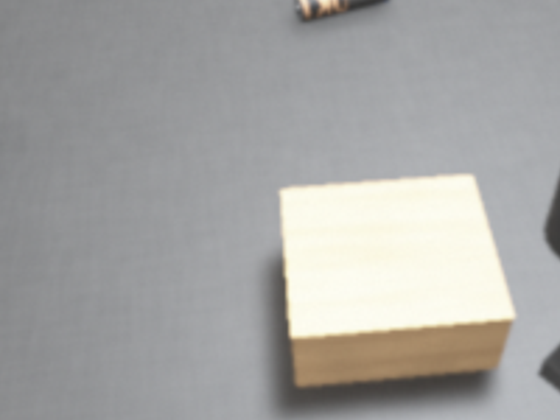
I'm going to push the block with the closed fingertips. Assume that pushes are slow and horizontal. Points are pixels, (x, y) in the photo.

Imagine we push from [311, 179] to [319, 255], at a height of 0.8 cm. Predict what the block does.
It slides, and turns counterclockwise by about 20° (seen from above).
